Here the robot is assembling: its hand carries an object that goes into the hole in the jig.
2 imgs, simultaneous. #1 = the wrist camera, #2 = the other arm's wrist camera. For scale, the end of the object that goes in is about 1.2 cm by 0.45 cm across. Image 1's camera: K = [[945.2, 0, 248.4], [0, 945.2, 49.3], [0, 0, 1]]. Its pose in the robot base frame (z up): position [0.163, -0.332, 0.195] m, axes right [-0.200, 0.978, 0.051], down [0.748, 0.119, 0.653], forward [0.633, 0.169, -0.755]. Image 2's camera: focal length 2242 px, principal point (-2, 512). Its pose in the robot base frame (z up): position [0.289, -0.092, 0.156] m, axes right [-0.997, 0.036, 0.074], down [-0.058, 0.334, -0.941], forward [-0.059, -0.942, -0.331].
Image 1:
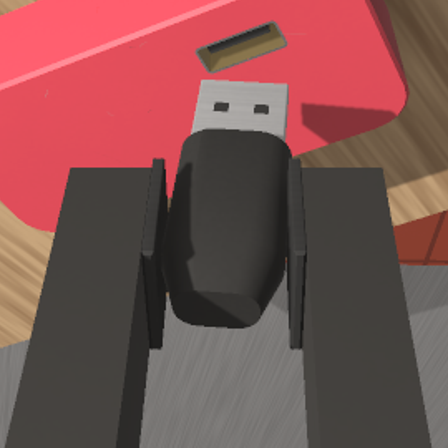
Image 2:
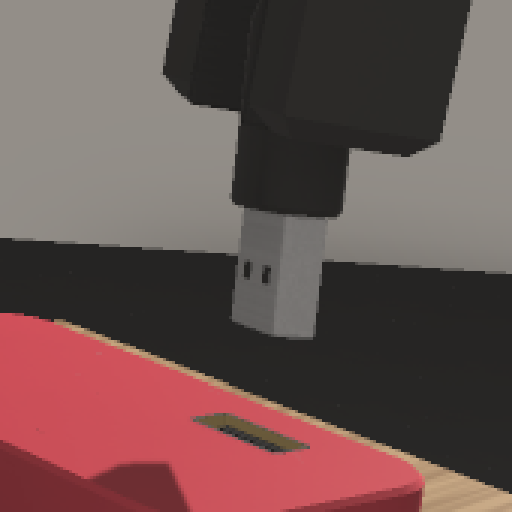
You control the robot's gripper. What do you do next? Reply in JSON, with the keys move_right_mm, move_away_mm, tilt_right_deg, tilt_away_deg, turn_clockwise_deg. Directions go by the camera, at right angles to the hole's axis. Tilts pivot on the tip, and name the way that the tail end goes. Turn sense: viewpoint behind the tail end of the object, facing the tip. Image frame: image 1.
{"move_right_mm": -0.1, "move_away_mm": 1.0, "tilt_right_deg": 8, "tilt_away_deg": 3, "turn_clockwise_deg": -24}
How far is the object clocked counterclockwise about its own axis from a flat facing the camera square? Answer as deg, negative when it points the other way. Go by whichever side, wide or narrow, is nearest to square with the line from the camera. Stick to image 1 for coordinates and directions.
+5.7
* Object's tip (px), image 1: (245, 93)
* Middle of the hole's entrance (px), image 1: (241, 47)
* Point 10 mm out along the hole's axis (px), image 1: (244, 94)
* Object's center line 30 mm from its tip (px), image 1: (222, 265)
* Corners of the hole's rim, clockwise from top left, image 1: (196, 50), (273, 22), (286, 44), (210, 72)
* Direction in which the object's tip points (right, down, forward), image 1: [0.08, -0.61, 0.79]
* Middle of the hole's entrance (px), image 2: (249, 432)
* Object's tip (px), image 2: (271, 330)
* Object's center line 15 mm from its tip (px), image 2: (288, 180)
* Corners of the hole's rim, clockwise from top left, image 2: (192, 418), (225, 413), (309, 446), (274, 452)
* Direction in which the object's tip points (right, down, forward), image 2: [-0.09, 0.98, 0.19]
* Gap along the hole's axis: 10.8 mm
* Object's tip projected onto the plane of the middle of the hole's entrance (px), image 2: (259, 432)
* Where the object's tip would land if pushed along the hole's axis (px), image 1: (241, 42)
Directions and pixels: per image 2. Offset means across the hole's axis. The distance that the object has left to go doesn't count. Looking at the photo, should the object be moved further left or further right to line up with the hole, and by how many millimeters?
Further left, 0.9 mm
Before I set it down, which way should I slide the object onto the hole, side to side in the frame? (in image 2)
Left
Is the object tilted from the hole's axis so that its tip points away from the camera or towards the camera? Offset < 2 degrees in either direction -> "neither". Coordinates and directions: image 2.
Towards
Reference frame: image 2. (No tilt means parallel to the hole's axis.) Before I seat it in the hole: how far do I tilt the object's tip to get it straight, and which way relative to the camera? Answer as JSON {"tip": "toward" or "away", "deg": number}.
{"tip": "away", "deg": 8.3}
